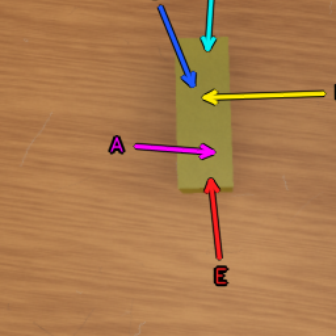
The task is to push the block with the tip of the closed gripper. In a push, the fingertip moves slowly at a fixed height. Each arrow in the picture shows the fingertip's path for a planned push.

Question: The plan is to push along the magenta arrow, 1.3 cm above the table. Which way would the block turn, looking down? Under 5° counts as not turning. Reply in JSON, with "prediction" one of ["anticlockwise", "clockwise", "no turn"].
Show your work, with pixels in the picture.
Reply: The push goes from (136, 146) to (212, 152).
In the picture, it goes mostly right.
The center of mass is at (204, 117).
The push's line passes below the center of mass.
Pushing right, below the center of mass, turns it counterclockwise.
Answer: {"prediction": "anticlockwise"}
